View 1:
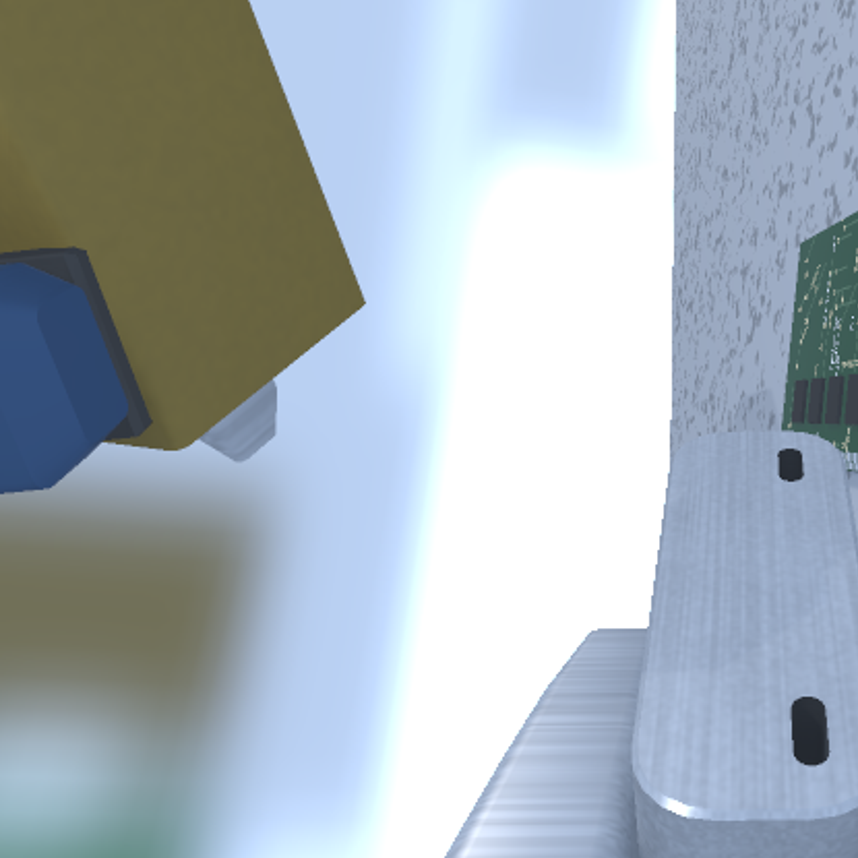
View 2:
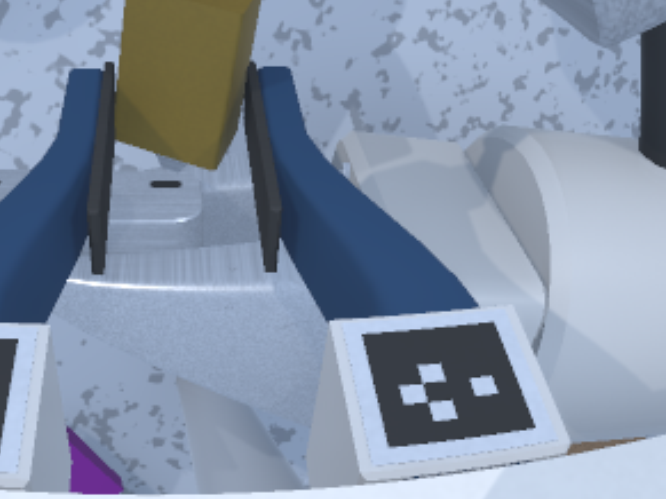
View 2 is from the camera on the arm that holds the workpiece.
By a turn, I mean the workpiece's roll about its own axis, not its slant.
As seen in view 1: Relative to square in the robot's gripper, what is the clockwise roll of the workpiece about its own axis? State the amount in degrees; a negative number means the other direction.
20.8
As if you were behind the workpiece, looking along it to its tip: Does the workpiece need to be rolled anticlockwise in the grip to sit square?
Yes
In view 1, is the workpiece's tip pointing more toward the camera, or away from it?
Away
